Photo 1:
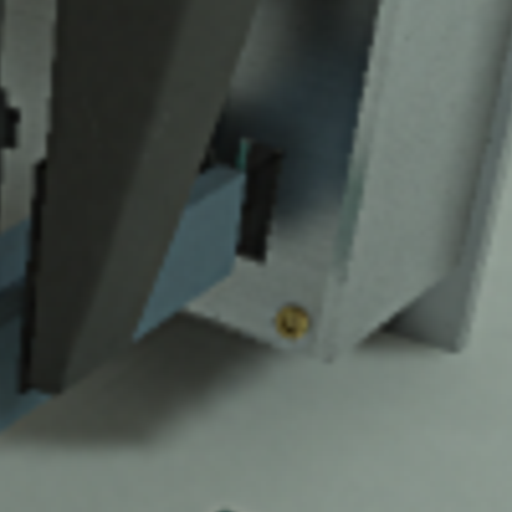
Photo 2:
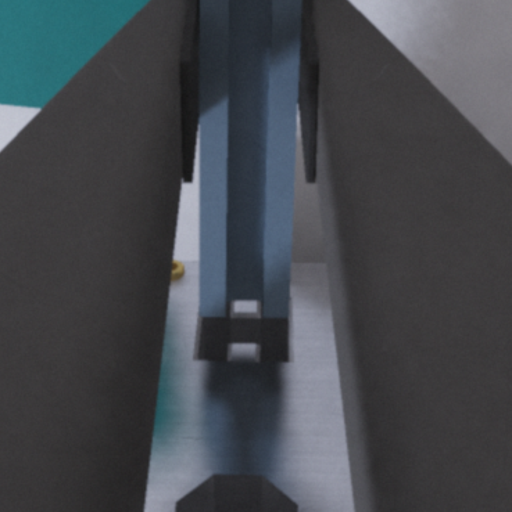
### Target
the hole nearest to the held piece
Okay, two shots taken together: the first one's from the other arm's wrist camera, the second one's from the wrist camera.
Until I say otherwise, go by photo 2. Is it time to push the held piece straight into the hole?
Yes. It's lined up and straight, so push it straight in.
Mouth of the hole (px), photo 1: x=220, y=192
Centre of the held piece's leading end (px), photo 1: x=192, y=209
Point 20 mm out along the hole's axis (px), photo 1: x=146, y=238
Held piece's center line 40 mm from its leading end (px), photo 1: x=25, y=314
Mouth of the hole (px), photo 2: x=244, y=327
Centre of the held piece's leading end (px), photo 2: x=244, y=289
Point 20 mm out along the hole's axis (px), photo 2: x=244, y=228
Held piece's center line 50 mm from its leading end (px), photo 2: x=250, y=9
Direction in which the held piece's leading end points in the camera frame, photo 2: [-0.02, 0.93, 0.36]
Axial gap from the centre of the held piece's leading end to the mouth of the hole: 8.0 mm
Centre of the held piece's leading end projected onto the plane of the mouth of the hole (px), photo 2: x=244, y=328
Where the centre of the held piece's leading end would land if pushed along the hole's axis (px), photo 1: x=220, y=191
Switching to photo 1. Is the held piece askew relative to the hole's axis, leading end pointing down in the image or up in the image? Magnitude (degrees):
0°
